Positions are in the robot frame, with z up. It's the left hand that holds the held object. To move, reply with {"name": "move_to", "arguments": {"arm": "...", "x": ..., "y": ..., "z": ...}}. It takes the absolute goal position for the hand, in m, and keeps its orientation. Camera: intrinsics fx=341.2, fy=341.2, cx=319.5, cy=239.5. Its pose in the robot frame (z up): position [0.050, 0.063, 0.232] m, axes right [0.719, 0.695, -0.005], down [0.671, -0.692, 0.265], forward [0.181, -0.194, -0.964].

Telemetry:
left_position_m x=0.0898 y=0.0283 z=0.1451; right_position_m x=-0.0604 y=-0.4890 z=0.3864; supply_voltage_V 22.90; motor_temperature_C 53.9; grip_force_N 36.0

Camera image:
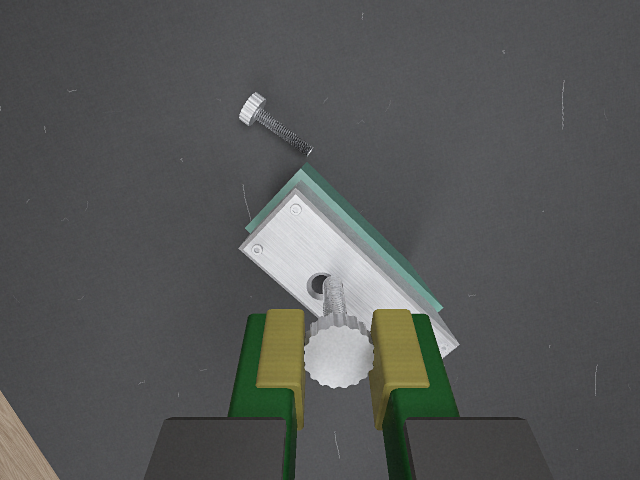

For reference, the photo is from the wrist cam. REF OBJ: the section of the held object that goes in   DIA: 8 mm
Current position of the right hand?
x=-0.0604 y=-0.4890 z=0.3864
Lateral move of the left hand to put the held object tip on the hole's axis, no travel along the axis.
{"name": "move_to", "arguments": {"arm": "left", "x": 0.0872, "y": 0.0247, "z": 0.1451}}
